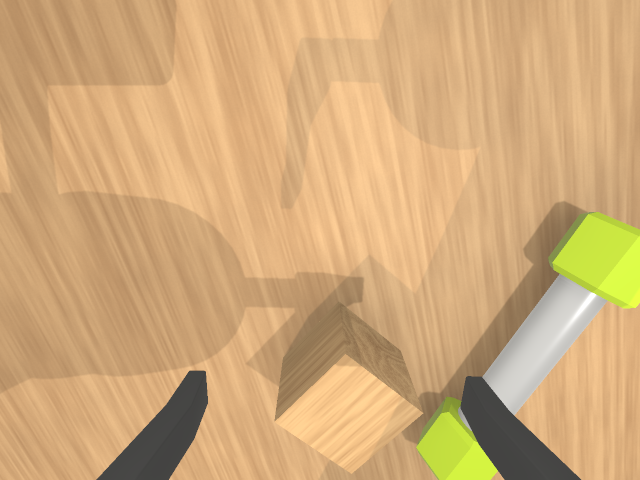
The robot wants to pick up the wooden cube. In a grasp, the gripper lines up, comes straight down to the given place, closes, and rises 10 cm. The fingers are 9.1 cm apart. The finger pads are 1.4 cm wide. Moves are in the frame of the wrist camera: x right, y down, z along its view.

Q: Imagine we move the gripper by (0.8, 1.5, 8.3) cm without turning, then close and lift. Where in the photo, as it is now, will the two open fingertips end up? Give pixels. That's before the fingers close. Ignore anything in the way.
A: (264, 356) and (422, 360)

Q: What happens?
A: It's held firmly, and lifts cleanly.

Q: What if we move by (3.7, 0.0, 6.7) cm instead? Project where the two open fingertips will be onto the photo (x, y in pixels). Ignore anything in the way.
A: (314, 338) and (484, 342)

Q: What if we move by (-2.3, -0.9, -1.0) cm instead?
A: (126, 371) and (404, 377)

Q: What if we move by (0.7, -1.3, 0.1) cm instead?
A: (228, 350) and (481, 356)

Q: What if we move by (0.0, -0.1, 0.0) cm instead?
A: (207, 384) and (462, 389)

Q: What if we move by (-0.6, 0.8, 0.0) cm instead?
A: (190, 410) and (446, 414)

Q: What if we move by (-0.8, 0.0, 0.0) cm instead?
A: (183, 387) and (439, 392)

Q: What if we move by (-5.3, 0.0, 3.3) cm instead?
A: (109, 358) and (316, 362)

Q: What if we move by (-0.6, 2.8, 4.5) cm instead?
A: (222, 409) and (414, 412)
